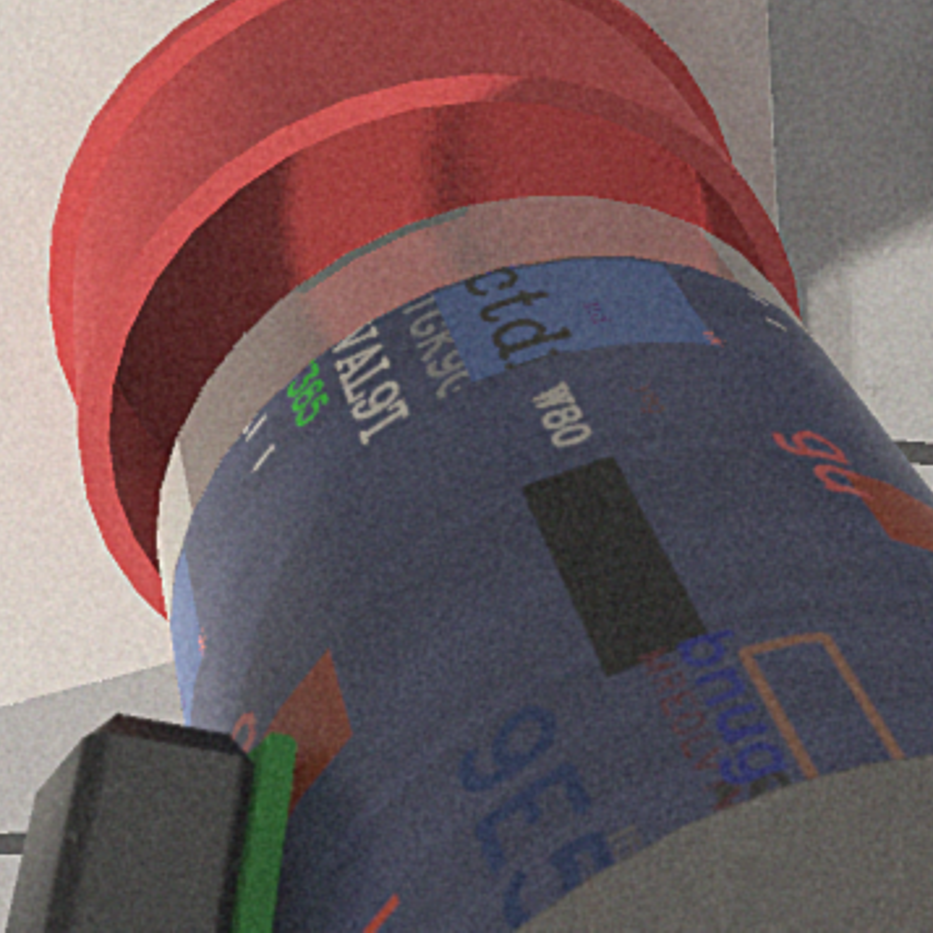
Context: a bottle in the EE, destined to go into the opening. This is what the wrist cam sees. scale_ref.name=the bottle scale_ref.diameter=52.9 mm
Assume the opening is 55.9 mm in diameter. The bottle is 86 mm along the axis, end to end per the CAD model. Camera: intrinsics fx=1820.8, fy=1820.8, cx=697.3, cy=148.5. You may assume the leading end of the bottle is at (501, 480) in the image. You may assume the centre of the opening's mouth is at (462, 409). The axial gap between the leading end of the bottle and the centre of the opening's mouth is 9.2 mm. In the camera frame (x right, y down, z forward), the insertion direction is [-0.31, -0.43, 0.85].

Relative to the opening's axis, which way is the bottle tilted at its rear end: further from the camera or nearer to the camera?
further
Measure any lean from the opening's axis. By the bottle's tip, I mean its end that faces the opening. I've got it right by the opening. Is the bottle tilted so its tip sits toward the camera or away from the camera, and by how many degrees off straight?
Tip toward the camera, 2°
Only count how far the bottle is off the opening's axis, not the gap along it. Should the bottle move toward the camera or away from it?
toward
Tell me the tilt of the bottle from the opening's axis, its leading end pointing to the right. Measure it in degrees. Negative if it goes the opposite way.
-2
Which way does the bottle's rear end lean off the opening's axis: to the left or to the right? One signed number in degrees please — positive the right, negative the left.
2
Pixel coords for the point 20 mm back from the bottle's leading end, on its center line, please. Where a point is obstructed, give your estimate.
(575, 648)
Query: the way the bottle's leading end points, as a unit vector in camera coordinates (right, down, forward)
[-0.35, -0.44, 0.83]
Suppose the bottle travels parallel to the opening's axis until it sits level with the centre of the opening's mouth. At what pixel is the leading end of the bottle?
(476, 416)
